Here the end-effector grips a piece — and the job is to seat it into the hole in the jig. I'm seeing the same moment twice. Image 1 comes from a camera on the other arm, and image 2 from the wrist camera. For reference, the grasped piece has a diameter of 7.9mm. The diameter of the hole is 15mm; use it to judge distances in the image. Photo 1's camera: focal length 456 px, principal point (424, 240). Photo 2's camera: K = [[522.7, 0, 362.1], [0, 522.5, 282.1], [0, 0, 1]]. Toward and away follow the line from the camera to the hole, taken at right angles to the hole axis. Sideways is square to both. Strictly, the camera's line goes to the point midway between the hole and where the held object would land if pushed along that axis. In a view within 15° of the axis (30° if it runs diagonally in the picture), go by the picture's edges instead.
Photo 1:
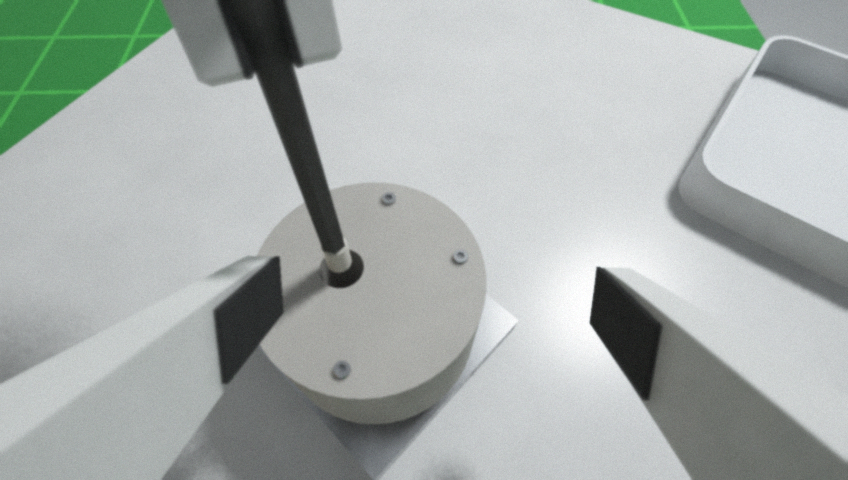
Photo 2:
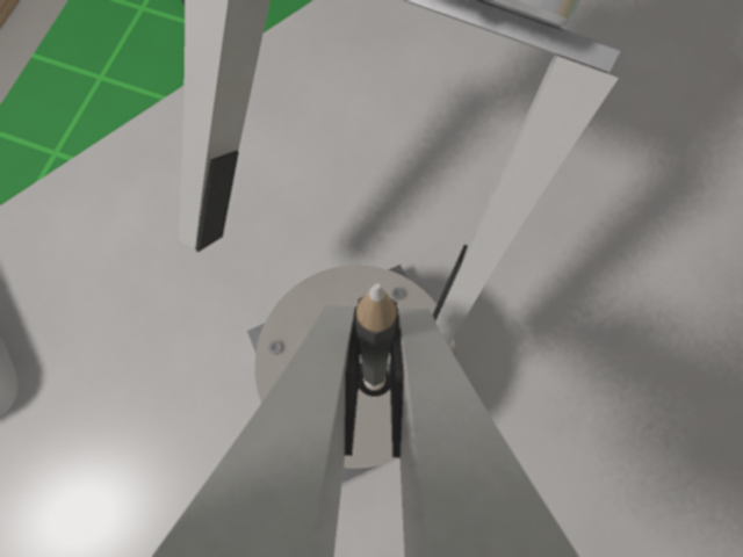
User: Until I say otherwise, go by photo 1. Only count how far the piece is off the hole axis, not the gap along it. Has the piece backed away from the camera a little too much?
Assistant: Yes
